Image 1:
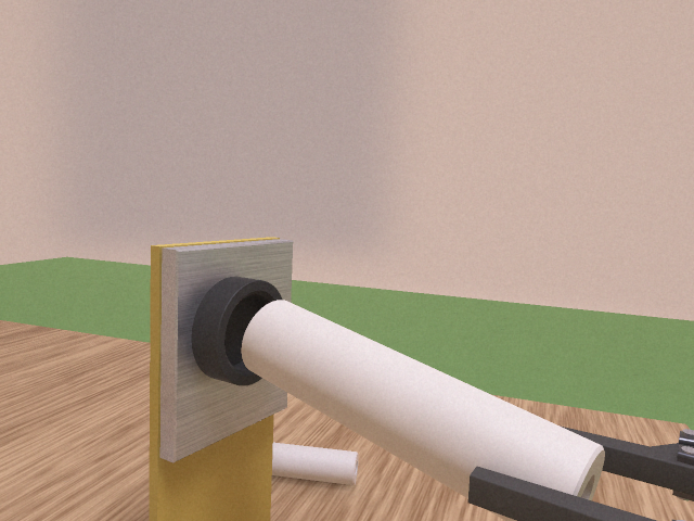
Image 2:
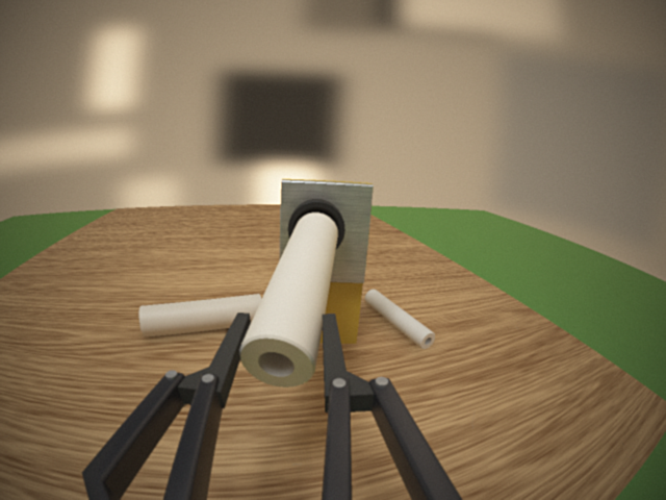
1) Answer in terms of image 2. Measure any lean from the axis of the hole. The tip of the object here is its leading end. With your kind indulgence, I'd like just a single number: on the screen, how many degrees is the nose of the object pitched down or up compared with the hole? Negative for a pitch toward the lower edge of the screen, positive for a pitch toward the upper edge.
+10°
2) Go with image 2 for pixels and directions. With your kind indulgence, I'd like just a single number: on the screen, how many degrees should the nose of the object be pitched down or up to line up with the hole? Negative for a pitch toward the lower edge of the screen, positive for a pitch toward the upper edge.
-10°
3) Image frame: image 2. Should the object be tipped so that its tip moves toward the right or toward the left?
Its tip should move toward the left.
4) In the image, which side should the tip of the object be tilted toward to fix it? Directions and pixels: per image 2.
Left
